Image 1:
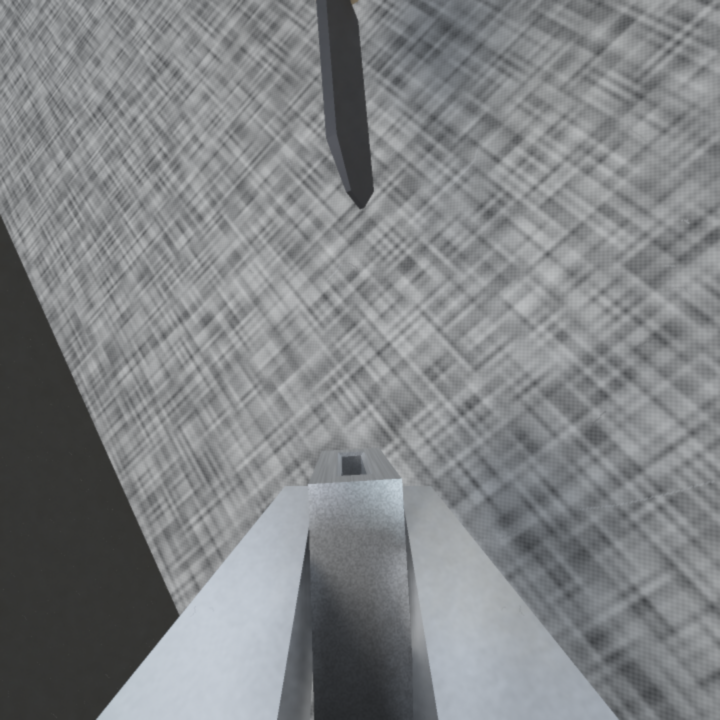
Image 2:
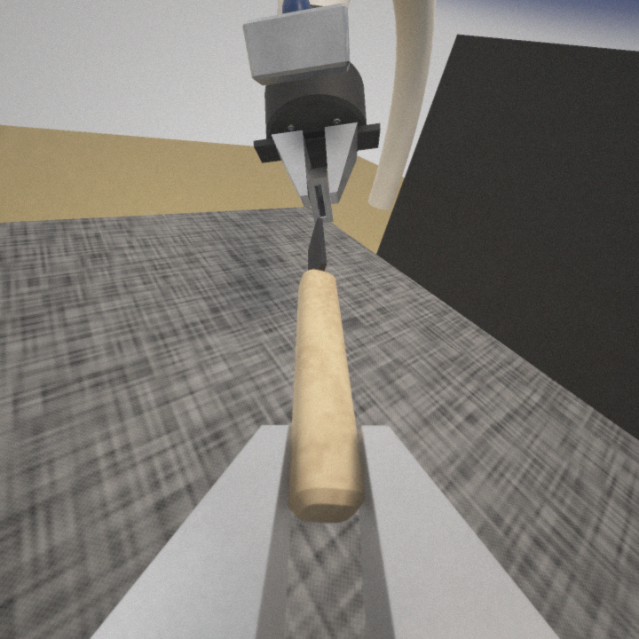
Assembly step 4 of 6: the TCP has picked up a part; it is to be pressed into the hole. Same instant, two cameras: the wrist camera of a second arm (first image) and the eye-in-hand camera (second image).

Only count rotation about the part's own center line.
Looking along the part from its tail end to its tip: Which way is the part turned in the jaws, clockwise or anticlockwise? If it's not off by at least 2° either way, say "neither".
Clockwise
